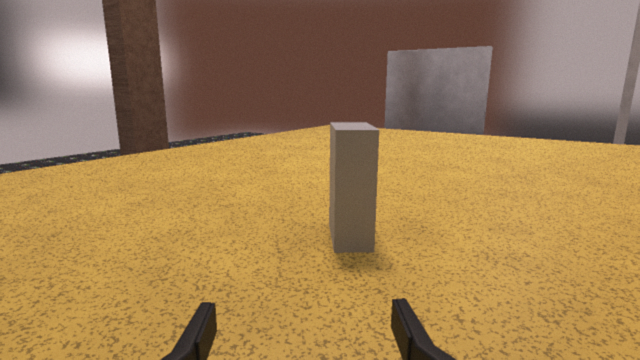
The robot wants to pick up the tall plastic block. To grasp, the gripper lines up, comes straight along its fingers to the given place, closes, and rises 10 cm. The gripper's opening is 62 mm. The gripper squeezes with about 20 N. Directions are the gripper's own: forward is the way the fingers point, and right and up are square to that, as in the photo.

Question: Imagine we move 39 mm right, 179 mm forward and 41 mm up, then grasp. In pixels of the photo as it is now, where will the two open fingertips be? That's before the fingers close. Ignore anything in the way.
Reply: (313, 135) and (392, 135)

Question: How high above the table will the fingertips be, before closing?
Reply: 90 mm

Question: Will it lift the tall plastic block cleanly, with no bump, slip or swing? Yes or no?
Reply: Yes
